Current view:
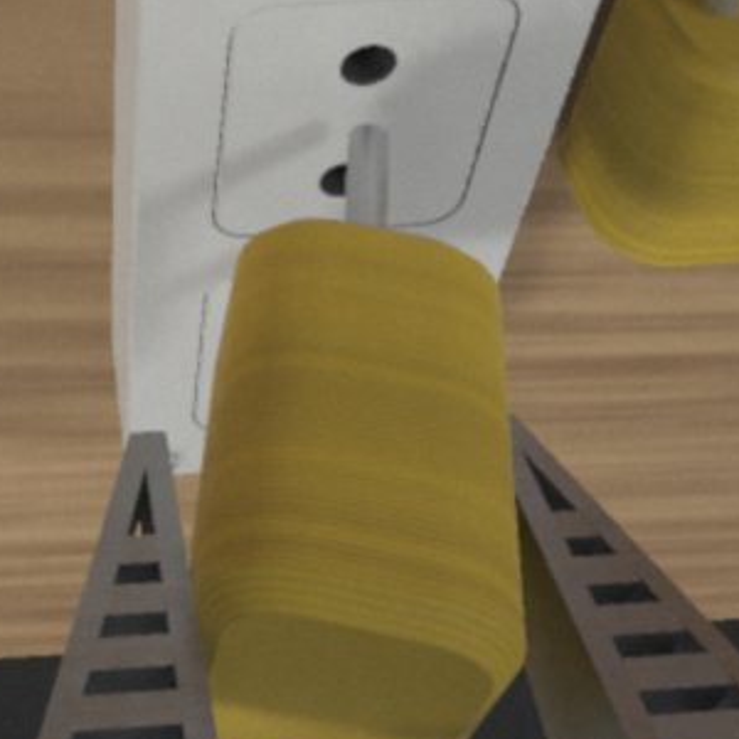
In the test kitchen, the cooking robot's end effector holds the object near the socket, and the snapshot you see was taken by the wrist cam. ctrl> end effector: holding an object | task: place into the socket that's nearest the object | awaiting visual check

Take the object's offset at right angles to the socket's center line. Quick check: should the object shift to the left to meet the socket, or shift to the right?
It should shift to the right.
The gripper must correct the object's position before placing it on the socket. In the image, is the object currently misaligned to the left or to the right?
To the left
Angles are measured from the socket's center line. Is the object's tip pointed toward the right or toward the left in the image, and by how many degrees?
Toward the right, 15°
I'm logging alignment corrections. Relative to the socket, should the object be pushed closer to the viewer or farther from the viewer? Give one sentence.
It should be pushed closer to the viewer.
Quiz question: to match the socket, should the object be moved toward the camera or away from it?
Toward it
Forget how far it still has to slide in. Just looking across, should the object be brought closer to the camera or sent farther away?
closer
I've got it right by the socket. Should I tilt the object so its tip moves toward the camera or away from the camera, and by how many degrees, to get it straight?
Tip toward the camera, 5°
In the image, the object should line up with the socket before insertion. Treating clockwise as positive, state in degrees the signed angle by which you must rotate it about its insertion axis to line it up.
-3°
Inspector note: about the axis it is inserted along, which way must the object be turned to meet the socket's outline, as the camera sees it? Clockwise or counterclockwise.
counterclockwise
